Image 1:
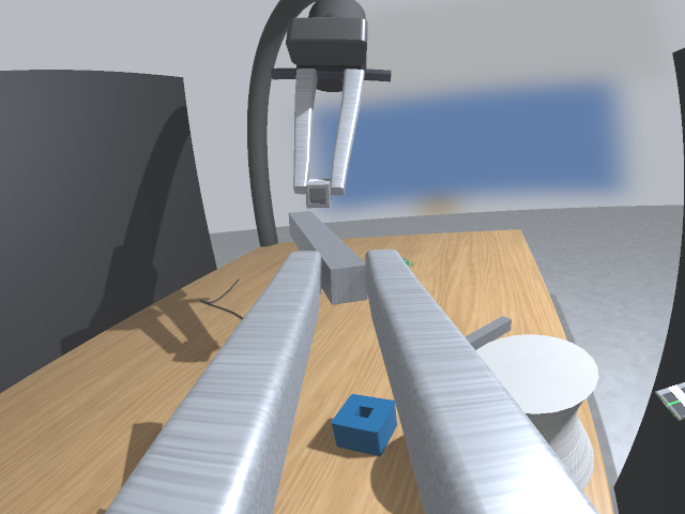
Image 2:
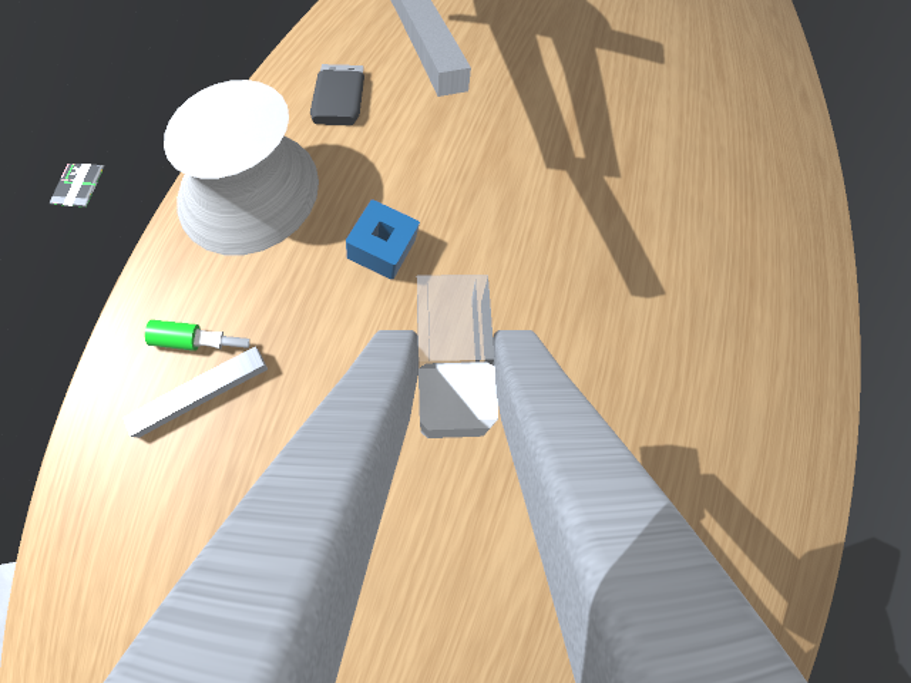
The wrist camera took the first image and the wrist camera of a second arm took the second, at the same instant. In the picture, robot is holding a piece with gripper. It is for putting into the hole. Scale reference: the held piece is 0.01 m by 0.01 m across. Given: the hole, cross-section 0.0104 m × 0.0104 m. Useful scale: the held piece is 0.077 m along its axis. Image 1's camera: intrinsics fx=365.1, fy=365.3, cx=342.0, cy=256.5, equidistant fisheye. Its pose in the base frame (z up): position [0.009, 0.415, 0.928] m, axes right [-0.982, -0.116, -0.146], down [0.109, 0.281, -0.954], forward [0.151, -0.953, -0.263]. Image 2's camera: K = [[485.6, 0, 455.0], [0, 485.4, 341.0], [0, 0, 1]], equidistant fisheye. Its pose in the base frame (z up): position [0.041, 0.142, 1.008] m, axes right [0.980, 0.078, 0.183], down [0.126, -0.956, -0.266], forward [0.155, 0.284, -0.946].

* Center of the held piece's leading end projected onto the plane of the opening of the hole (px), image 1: (311, 197)
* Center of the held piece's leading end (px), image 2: (454, 82)
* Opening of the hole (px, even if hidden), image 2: (450, 289)
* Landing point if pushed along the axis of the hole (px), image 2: (467, 289)

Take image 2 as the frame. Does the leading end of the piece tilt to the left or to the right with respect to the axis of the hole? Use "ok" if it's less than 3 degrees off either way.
Right

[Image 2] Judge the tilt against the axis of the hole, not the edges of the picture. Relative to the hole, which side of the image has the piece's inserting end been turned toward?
Right
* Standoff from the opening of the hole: 70.6 mm

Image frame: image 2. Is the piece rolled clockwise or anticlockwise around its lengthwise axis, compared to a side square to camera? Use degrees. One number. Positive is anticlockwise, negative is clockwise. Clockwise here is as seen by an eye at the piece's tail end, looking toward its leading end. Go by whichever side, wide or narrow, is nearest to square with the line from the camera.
23
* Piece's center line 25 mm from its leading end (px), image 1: (310, 236)
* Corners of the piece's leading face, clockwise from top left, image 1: (288, 212), (310, 210), (311, 232), (289, 234)
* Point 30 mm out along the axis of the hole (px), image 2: (446, 183)
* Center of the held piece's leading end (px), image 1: (300, 222)

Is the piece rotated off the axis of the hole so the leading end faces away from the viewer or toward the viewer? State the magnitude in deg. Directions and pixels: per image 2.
2 degrees away

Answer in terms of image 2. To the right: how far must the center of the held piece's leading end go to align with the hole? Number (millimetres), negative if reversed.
-3.8

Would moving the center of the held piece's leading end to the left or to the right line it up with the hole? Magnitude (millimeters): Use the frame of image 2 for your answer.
3.8 mm left
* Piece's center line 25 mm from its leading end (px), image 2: (430, 38)
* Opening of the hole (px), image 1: (317, 196)

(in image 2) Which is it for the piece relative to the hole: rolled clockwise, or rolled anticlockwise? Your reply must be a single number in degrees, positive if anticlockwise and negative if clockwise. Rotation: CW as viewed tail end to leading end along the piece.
0

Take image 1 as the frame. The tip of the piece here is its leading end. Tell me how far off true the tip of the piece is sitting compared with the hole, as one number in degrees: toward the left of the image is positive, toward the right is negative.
16°

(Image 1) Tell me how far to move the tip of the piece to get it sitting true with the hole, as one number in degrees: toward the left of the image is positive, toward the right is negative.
-16°
